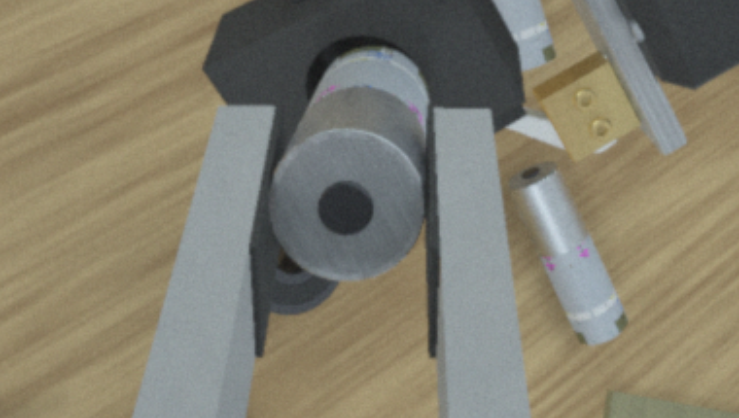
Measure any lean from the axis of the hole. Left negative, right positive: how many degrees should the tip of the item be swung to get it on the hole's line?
-2°

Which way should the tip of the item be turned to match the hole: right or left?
Left

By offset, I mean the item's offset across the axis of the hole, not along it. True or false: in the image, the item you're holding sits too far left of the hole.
False

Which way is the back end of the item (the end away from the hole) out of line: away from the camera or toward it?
Toward it

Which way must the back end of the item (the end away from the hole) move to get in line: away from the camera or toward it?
Away from the camera
